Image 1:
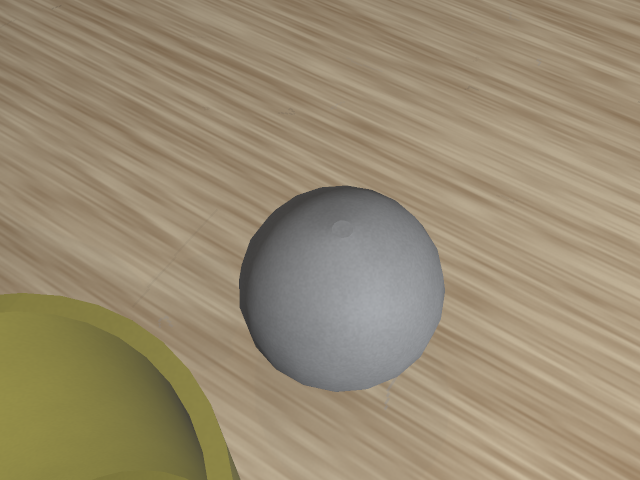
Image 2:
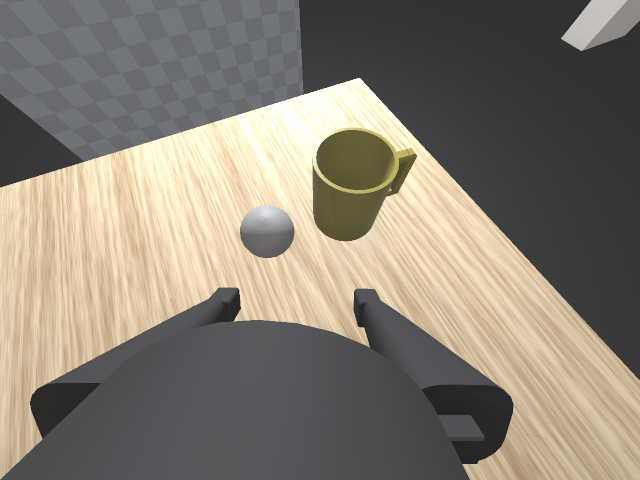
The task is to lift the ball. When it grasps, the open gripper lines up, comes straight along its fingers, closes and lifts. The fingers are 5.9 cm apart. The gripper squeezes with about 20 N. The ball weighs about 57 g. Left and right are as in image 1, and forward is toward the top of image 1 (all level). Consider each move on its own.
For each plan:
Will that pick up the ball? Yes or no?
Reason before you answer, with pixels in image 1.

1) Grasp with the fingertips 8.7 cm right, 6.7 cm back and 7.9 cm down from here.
Open fingertips: (259, 333) and (465, 230)
Their height above the table: 4.9 cm
Way in: clear.
The fingers overlap it by 1.4 cm from their tips.
They meet a corner or a slope.
That's too steep for friction to hold.
Answer: No

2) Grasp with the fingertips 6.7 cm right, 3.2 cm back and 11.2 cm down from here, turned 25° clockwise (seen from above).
Open fingertips: (201, 243) and (388, 231)
Their height above the table: 1.6 cm
Way in: clear.
The fingers overlap it by 0.9 cm from their tips.
They only catch its edge, so the first finger pushes it aside.
Answer: No
